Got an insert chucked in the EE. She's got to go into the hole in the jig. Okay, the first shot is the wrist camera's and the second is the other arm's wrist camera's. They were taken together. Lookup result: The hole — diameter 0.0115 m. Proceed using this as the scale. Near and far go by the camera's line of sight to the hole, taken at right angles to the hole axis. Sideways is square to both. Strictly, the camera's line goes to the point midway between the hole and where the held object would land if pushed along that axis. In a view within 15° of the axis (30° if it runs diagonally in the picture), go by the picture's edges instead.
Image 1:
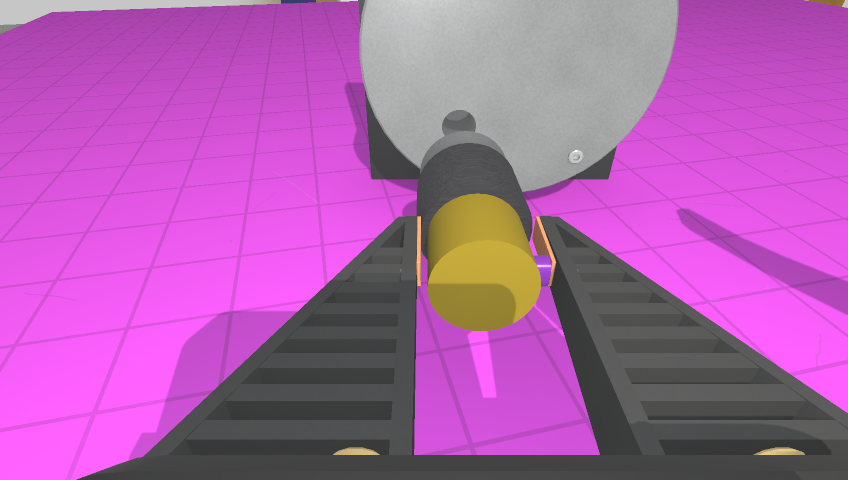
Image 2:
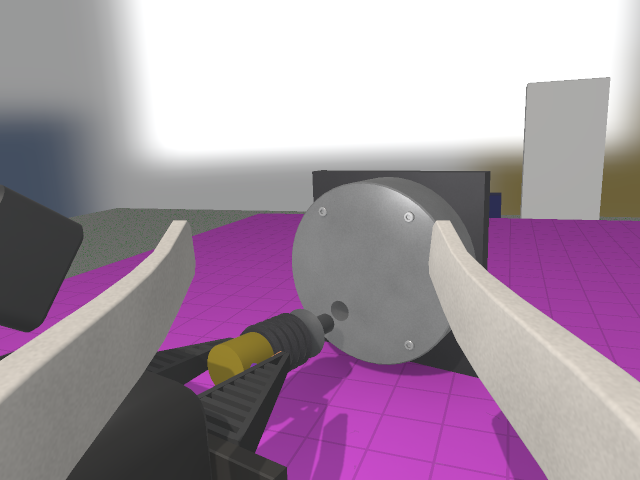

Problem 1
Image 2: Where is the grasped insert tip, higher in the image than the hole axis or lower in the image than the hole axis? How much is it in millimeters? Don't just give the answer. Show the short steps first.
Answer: Tip at [326, 322], hole at [339, 310]
Gap along the axis ≈ 12.2 mm
Pushed straight in, it lands at [339, 315]
Its miss has a component of 3.4 px down in the image
Scale that way ≈ 1.86 px/mm
Offset = 3.4 / 1.86 = 1.8 mm
Answer: Lower, 1.8 mm
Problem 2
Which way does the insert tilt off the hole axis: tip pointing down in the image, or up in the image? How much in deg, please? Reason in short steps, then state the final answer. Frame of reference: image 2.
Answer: Tip at [326, 322]
50 mm back along its center line: [263, 351]
If it were straight, that would be at [264, 360]
The difference has a component of 7.6 px up in the image
At about 2.3 px/mm, that's 7.6 / 2.3 = 3.3 mm
Its rear end leans asin(3.3 / 50) = 4° that way, so its tip points down in the image
Answer: Down, 4°
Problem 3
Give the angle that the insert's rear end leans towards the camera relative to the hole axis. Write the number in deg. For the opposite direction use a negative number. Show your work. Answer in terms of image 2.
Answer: If it were straight, the insert would be seen about 40° from end-on
It's seen about 38° from end-on
Its rear end leans 40 - 38 = 2° towards the camera, so its tip points away from the camera
Answer: 2
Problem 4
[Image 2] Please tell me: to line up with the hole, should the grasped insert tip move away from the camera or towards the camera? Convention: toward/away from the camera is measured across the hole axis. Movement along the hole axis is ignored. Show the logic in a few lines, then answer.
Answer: Image 2: tip at [326, 322], hole at [339, 310]
Image 1: tip at [459, 149], hole at [458, 126]
Let g be the gap along the axis, d the offset away from image 2's camera, and s the offset downward in image 2
s ≈ 1.8 mm
In image 2 it looks 9.0 mm out along the axis: 0.61 g + 0.79 d = 9.0
In image 1 it looks -1.0 mm across the axis (right is positive): -0.92 d + 0.4 s = -1.0
Solving: g = 12.3 mm, d = 1.9 mm
Answer: Towards
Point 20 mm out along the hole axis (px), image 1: [463, 151]
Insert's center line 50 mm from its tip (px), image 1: [473, 226]
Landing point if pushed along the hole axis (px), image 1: [457, 133]
